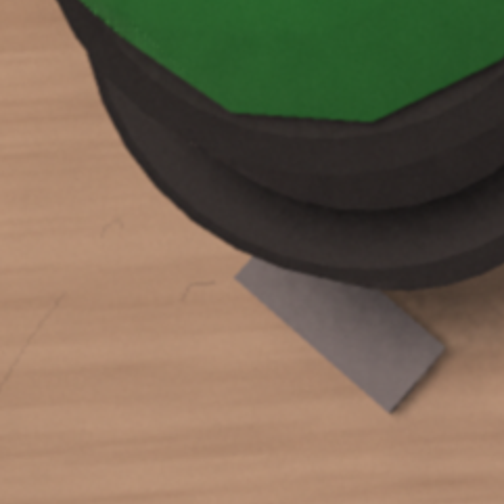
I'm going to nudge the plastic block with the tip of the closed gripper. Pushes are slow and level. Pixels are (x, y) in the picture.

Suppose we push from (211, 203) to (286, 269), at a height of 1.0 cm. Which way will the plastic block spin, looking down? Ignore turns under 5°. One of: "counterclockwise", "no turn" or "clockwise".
no turn
